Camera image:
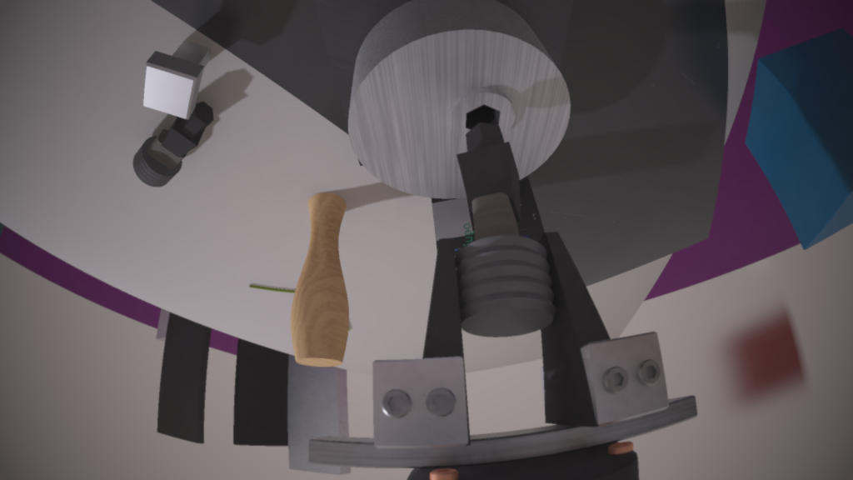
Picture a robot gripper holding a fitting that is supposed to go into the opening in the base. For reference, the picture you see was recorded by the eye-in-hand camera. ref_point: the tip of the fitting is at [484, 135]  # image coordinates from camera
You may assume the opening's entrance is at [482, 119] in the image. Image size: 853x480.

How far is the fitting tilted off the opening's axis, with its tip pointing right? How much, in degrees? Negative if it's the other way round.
5

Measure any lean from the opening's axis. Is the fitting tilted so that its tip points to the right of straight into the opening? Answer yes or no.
yes

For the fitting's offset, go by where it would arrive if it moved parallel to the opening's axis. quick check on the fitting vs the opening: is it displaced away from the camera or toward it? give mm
toward the camera, 2.6 mm

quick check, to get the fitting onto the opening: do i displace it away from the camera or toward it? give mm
away from the camera, 2.6 mm

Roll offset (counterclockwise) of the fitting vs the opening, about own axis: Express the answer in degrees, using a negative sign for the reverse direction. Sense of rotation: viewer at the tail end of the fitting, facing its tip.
19
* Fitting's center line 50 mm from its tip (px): [502, 272]
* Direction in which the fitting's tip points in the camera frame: [0.00, -0.87, 0.50]
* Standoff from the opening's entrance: 10.9 mm
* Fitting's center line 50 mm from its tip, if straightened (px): [517, 271]
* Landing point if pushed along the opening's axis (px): [479, 115]
